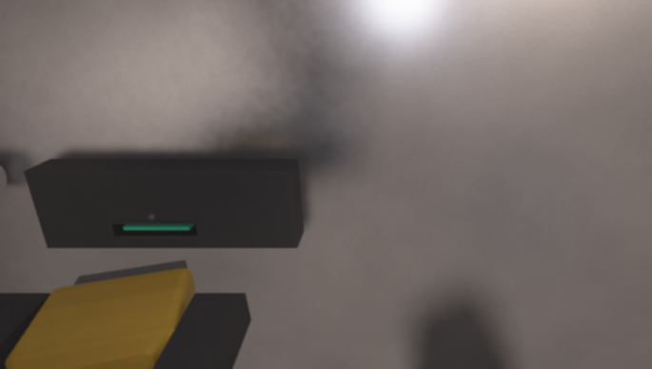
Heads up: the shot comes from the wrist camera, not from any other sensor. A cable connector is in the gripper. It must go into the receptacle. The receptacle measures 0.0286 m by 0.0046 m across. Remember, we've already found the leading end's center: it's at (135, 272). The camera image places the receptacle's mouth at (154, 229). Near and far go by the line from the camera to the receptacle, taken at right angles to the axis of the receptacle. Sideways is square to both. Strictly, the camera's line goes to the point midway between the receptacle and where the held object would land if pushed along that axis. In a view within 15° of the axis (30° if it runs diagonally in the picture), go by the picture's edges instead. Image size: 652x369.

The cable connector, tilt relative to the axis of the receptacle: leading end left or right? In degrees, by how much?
13° left
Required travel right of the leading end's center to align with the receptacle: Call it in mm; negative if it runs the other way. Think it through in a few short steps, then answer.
Leading end at (135, 272), receptacle at (154, 229)
Gap along the axis ≈ 20.5 mm
Pushed straight in, it lands at (170, 235)
Its miss has a component of 15.4 px right
Scale that way ≈ 3.03 px/mm
Offset = 15.4 / 3.03 = 5.1 mm
So: -5.1
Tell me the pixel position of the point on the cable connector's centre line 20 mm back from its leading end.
(112, 322)
